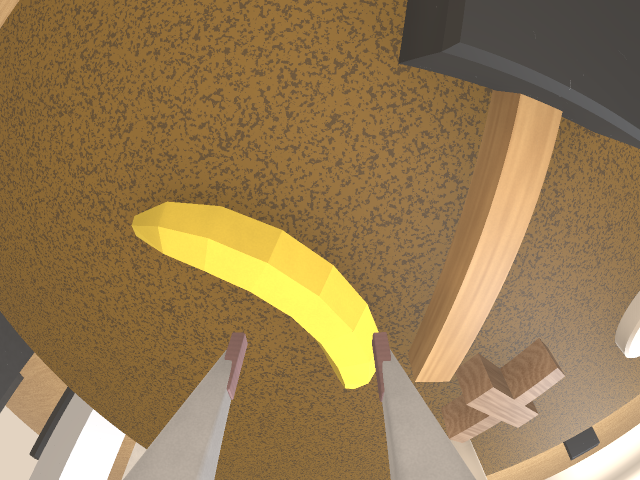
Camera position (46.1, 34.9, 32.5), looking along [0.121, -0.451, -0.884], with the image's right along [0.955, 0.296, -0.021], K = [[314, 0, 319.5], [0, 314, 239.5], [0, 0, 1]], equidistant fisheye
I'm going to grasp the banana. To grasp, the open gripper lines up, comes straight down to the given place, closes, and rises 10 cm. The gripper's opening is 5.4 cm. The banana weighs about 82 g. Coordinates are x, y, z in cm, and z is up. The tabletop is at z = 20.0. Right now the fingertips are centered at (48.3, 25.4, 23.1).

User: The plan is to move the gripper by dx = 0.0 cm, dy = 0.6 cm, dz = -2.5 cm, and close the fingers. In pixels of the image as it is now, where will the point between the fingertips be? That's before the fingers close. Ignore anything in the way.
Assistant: (313, 293)

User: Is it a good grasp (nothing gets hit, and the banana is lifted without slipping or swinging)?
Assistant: Yes.

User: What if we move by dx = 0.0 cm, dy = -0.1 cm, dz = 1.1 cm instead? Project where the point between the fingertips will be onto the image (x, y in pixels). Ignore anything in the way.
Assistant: (306, 361)
